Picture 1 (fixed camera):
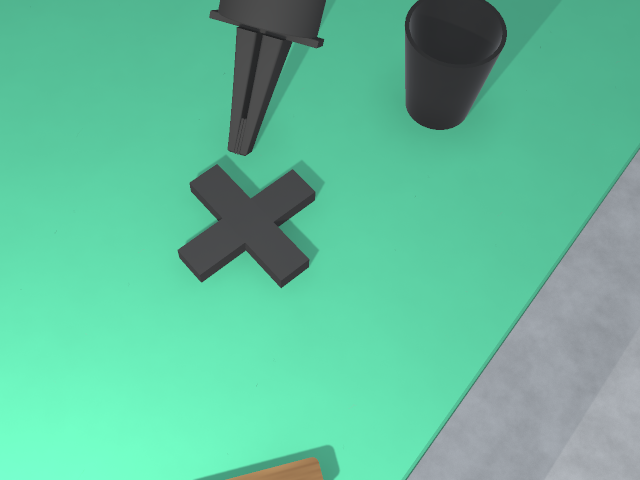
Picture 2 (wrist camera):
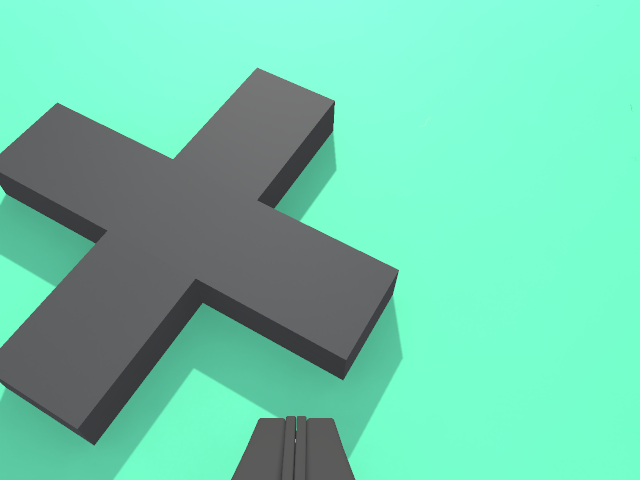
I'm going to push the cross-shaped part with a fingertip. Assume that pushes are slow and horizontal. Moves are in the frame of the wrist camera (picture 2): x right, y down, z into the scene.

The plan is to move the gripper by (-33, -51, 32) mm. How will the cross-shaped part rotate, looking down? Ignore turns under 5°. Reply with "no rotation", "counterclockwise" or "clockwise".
no rotation
